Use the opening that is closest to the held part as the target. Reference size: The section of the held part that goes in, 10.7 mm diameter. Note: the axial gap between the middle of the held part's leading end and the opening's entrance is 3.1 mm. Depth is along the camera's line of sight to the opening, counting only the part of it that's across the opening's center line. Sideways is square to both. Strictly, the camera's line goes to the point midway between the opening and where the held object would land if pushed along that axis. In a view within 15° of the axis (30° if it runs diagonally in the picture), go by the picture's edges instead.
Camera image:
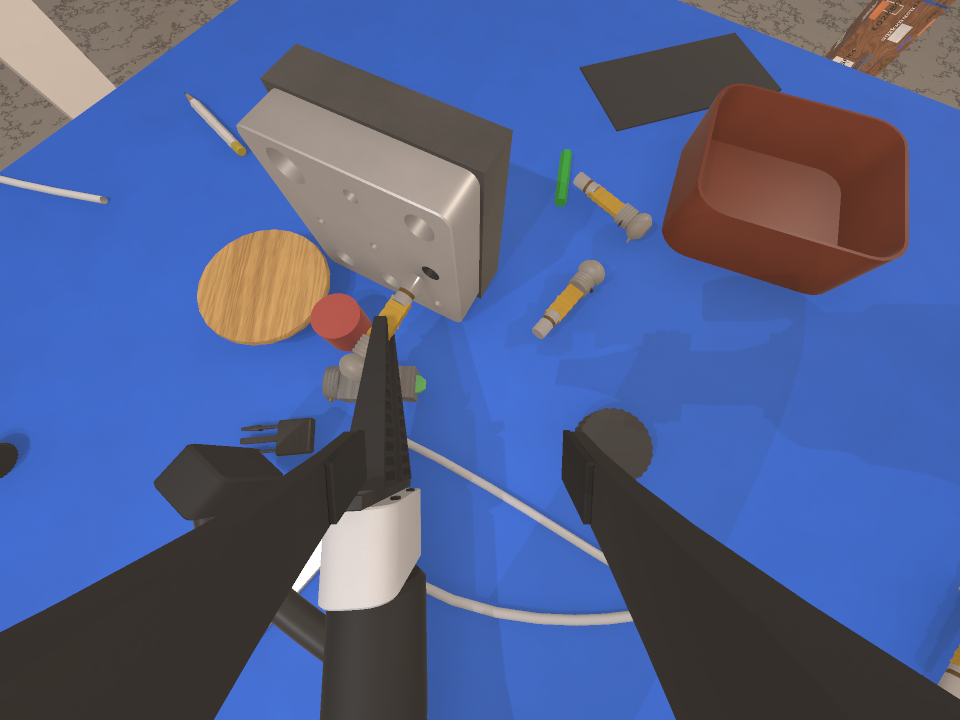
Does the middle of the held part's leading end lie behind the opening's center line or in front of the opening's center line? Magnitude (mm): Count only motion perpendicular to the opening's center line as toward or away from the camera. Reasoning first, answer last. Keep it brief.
Tip at (417, 278), opening at (430, 273)
Gap along the axis ≈ 3.1 mm
Pushed straight in, it lands at (419, 274)
Its miss has a component of 7.2 px away from the viewer
Scale that way ≈ 0.64 px/mm
Offset = 7.2 / 0.64 = 11.2 mm
Final answer: behind, 11.2 mm
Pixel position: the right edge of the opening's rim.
(438, 279)
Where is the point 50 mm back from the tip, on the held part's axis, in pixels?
(372, 345)
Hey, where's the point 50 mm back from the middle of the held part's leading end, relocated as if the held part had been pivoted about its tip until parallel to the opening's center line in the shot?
(372, 344)
